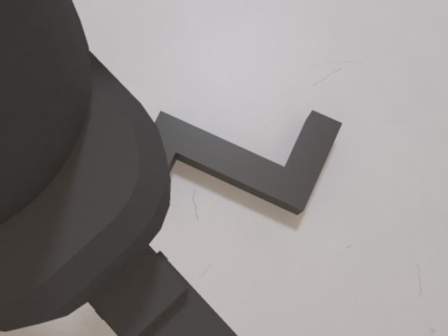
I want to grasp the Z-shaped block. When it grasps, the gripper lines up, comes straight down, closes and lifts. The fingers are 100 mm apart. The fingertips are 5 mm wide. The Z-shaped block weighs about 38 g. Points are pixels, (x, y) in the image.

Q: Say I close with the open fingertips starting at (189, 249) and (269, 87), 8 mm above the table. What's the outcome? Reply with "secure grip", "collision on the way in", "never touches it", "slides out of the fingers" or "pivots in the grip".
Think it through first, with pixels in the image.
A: Way in: clear.
The fingers overlap it by 8 mm from their tips.
Width at the pads: 16 mm
Once gripped, the pads press on it head-on.
Weight: about 38 g
Center of mass: (229, 163), 1 mm horizontally from the middle of where it's gripped
The pads can hold that.
Answer: secure grip
